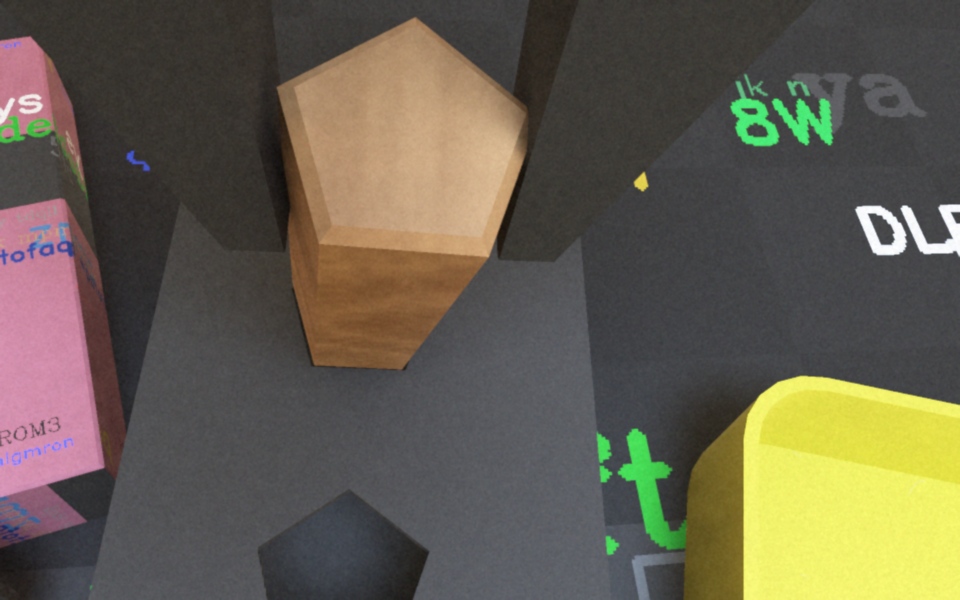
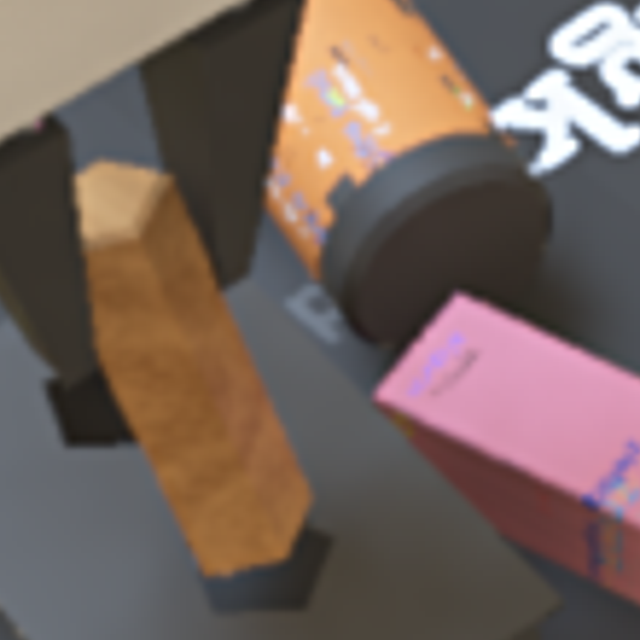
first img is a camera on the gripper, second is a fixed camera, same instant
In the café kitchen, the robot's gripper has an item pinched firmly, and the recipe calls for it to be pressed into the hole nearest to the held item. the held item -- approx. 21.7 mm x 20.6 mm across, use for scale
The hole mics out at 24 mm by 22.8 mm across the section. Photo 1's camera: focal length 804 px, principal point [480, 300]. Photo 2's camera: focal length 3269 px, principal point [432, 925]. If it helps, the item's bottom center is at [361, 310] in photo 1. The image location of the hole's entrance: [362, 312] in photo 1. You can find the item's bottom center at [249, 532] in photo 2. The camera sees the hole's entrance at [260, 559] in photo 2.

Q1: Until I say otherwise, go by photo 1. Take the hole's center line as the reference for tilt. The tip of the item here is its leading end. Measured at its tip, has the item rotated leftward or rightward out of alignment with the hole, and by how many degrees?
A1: Leftward, 4°
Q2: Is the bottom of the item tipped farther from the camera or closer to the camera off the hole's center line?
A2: Farther
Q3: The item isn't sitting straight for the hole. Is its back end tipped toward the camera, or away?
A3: Toward
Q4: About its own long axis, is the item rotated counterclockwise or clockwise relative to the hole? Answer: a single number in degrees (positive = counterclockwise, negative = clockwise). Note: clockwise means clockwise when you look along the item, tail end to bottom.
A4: +1
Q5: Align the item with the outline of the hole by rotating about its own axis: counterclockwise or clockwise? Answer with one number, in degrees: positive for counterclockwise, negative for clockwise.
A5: -1
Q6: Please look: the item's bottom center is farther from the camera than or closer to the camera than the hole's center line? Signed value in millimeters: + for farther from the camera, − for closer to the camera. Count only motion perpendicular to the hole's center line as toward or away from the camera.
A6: -2.3
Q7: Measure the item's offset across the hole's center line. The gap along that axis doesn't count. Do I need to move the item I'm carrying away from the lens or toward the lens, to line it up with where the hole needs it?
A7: I need to move it away from the lens.
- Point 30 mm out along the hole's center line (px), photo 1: [359, 200]
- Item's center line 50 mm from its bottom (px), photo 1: [392, 203]
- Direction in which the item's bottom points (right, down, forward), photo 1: [-0.20, 0.22, 0.95]
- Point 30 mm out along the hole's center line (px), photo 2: [242, 439]
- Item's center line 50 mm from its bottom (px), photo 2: [136, 288]
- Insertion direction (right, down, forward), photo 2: [0.04, 0.51, 0.86]
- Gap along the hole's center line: 4.6 mm
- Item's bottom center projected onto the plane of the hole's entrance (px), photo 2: [252, 550]
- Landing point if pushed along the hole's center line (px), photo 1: [361, 324]
